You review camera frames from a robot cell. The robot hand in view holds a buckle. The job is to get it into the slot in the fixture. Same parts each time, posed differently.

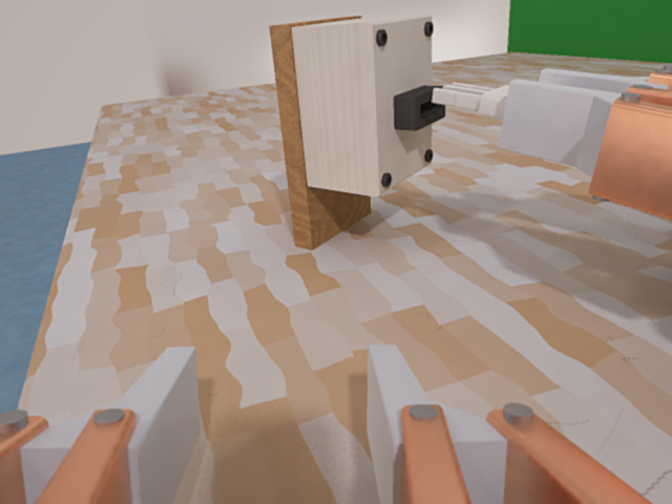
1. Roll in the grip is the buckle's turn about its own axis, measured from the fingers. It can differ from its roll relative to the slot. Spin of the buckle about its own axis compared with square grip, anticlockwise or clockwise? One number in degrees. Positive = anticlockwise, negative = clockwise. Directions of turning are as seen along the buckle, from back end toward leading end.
0
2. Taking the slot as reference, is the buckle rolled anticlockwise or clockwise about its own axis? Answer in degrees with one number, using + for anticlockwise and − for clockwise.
-1
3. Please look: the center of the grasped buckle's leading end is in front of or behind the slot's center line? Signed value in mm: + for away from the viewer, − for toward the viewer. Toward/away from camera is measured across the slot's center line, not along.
-5.2
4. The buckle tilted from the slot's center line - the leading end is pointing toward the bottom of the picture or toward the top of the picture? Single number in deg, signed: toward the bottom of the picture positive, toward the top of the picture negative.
-7

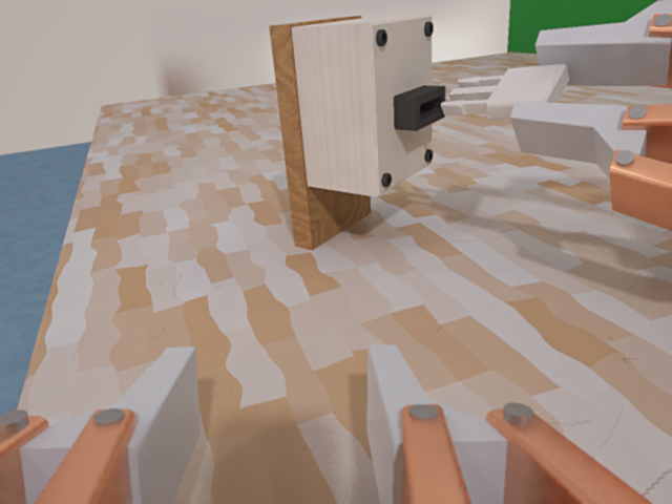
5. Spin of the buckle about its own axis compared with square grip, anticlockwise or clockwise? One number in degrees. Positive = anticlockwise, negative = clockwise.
-18
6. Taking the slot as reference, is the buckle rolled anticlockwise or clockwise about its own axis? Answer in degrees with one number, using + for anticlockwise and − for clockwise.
25
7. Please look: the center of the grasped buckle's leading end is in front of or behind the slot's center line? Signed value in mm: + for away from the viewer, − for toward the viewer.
3.2
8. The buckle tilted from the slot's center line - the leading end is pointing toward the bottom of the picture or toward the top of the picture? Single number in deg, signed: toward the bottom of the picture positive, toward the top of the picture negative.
4

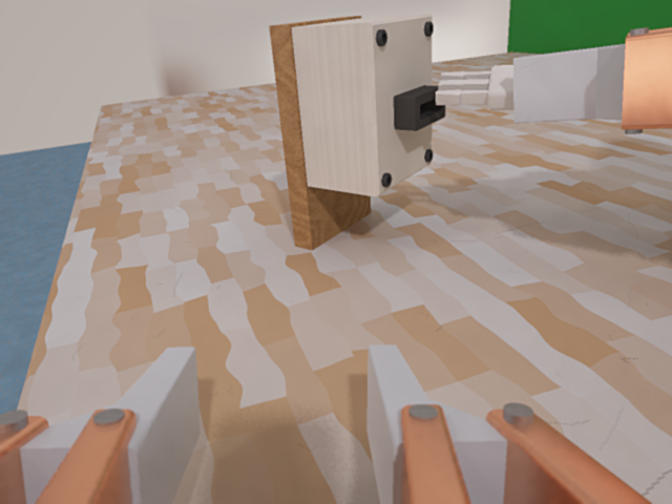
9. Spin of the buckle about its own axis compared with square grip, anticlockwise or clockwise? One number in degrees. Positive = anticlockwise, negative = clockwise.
24
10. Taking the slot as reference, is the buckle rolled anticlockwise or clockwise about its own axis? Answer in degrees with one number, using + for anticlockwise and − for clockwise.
18
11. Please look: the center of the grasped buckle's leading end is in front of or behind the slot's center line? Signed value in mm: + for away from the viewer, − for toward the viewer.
-1.4
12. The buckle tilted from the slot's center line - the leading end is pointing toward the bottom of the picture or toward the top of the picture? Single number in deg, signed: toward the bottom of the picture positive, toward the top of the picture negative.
3

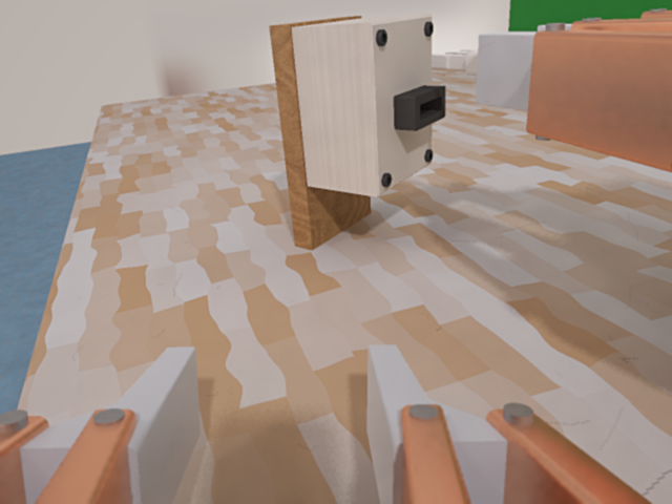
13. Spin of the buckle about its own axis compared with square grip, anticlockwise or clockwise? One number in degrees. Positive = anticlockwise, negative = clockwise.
0
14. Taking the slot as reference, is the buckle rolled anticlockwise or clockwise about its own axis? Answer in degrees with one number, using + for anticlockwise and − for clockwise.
0
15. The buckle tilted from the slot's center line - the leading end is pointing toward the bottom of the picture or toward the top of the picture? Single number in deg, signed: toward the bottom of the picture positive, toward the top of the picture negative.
-3

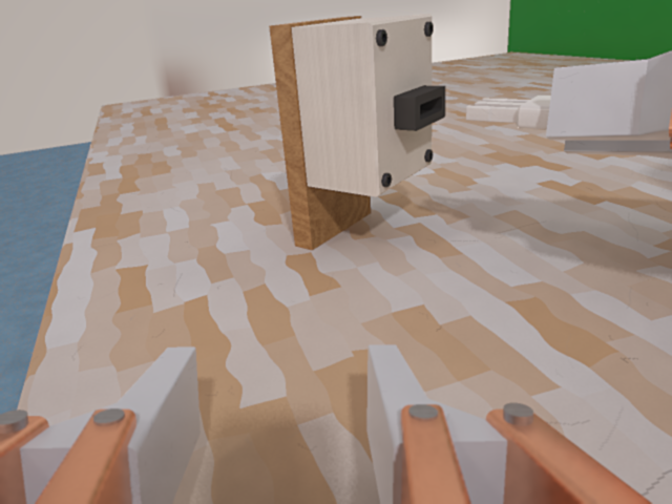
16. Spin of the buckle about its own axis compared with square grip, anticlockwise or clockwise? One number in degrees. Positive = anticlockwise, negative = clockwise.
23
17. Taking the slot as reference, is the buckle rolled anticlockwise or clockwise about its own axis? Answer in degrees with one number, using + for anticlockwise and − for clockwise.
0
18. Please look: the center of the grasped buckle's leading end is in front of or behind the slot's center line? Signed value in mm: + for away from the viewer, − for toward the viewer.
0.0
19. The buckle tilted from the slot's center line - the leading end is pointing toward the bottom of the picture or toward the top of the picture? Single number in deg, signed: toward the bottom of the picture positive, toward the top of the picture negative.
0

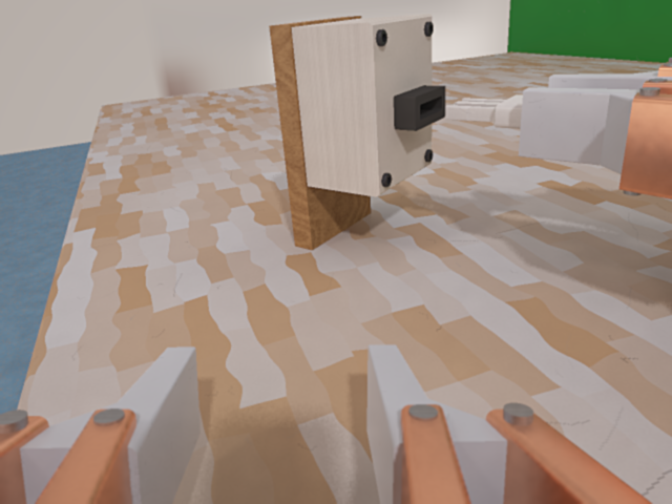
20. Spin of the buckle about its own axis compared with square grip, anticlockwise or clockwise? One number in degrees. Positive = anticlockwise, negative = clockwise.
0
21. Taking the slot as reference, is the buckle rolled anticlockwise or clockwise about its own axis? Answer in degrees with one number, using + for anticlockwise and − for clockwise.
0
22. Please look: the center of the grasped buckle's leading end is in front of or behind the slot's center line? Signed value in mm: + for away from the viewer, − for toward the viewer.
0.0
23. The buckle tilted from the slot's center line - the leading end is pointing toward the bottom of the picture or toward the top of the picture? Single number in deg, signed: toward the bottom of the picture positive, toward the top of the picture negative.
0

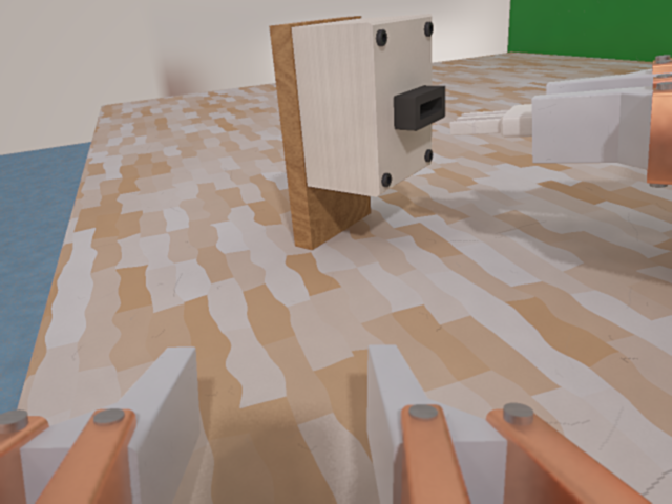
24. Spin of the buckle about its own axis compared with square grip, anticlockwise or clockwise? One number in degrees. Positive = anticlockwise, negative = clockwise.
0
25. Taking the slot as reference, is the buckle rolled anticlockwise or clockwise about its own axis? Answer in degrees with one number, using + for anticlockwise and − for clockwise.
0
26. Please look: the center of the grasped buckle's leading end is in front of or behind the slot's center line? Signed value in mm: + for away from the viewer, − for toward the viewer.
1.2
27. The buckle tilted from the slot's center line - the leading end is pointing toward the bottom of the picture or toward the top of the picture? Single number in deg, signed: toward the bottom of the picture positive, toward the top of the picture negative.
7
